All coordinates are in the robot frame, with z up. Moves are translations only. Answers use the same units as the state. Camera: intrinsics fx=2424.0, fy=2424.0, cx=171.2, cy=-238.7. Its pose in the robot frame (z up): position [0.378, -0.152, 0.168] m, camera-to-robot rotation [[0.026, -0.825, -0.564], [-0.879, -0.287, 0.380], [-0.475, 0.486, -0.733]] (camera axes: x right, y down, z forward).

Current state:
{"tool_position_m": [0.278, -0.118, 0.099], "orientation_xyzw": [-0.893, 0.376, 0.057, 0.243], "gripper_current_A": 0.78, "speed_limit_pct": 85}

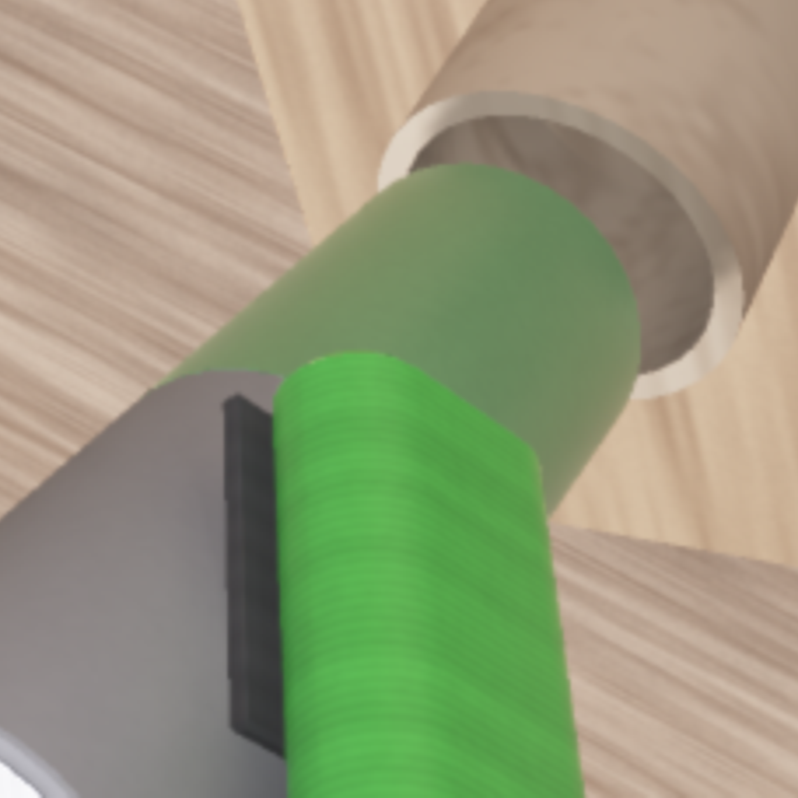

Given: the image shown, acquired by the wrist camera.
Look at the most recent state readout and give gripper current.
0.78 A

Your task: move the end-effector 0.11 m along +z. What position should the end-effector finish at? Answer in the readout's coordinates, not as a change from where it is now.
[0.278, -0.118, 0.209]

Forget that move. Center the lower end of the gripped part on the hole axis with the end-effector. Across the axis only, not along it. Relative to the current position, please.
[-0.001, -0.001, 0.000]
